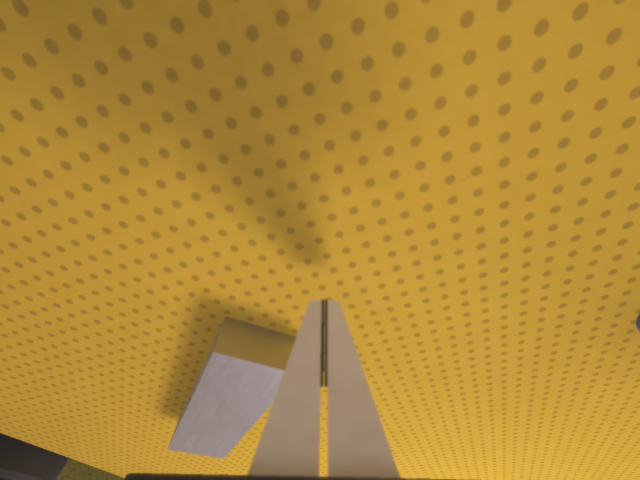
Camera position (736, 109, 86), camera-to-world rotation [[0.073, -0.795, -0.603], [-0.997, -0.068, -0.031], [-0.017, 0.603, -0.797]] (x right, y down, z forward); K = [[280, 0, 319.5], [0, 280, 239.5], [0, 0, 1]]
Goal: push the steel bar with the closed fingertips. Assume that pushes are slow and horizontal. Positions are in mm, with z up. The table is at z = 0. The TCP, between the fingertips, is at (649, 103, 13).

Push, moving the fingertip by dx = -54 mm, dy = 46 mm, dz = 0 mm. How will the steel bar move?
It slides, and turns counterclockwise by about 10° (seen from above).

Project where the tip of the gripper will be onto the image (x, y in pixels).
(225, 368)

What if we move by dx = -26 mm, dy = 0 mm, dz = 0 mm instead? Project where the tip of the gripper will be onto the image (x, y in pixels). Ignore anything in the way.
(319, 342)
